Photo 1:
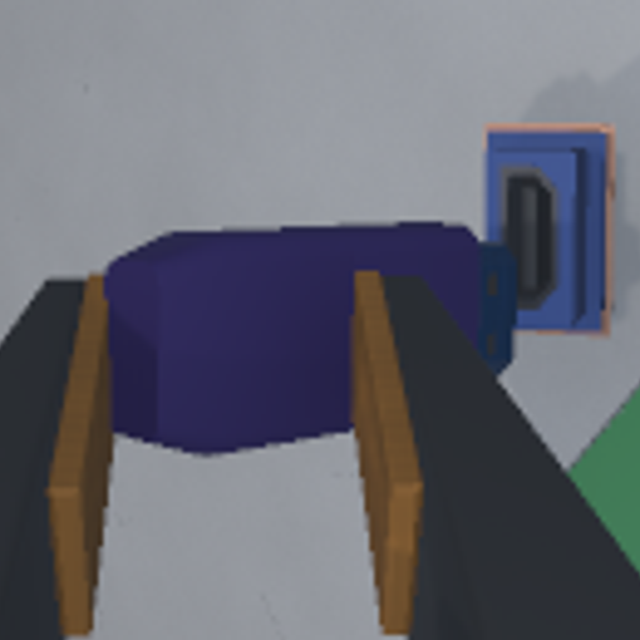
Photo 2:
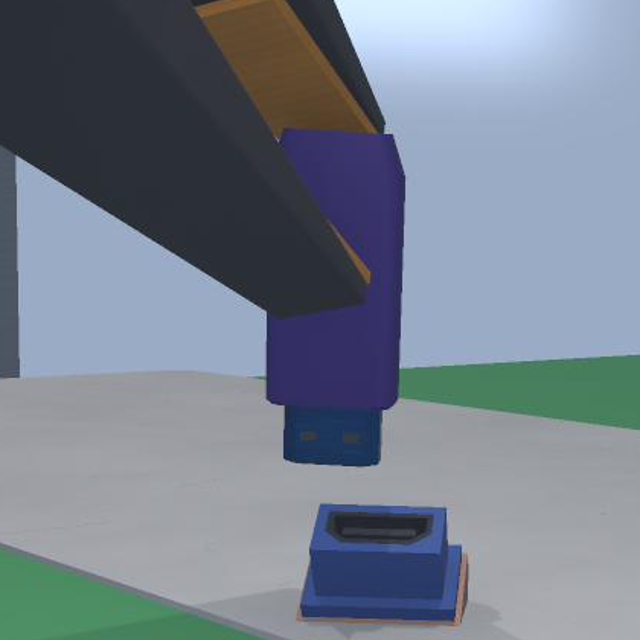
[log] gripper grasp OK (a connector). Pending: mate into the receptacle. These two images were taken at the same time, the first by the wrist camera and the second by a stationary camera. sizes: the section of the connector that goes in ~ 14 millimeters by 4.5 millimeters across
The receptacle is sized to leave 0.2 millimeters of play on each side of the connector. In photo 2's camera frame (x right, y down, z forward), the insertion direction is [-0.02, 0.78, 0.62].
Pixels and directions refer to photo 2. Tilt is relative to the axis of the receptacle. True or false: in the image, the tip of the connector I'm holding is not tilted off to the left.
False

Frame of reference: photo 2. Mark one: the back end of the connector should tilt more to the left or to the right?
left

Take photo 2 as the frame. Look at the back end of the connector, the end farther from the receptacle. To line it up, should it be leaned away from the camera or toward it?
Toward it

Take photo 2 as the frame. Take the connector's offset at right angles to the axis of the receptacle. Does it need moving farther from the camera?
No.
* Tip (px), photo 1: (500,309)
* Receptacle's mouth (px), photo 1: (529,238)
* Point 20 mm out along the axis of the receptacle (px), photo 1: (493,256)
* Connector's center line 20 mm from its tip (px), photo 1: (368,324)
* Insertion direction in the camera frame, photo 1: [0.40, -0.09, 0.91]
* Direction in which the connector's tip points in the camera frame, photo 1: [0.78, -0.04, 0.63]
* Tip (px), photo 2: (331,461)
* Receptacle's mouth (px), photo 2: (378,528)
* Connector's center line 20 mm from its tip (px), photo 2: (334,327)
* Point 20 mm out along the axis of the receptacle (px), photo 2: (369,426)
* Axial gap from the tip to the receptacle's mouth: 12.5 mm
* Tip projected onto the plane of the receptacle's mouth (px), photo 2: (338,523)
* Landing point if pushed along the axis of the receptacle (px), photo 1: (522,294)

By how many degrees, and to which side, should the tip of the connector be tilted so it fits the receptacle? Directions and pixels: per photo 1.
27° to the left

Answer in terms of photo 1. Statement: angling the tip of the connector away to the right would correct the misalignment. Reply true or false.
false
